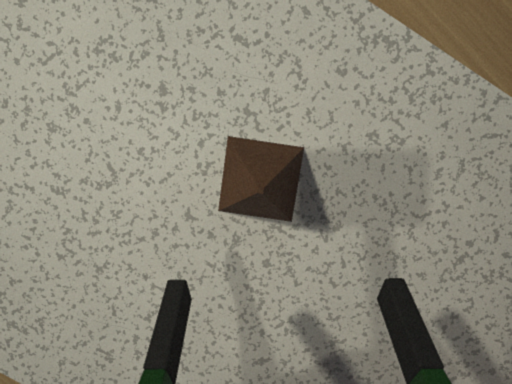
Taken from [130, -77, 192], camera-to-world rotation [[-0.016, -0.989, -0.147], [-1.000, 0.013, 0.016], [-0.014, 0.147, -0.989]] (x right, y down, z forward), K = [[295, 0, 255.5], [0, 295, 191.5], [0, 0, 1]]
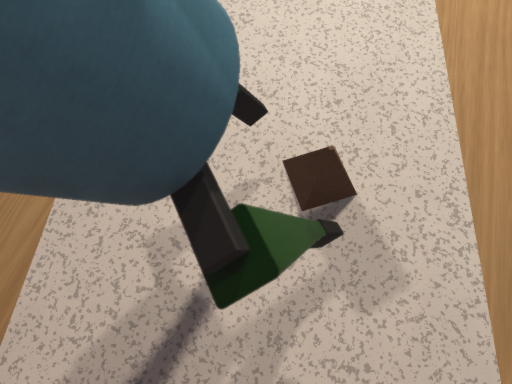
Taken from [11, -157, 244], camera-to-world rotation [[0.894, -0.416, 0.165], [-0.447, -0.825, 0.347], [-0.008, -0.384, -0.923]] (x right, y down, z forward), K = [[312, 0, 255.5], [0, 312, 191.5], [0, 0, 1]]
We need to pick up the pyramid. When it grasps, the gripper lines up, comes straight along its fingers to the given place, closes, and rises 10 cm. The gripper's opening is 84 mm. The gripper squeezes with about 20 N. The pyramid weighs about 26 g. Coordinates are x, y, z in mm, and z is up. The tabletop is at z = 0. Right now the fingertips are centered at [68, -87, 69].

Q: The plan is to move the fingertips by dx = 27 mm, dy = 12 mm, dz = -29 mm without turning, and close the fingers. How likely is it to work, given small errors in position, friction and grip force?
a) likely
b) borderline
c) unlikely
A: c
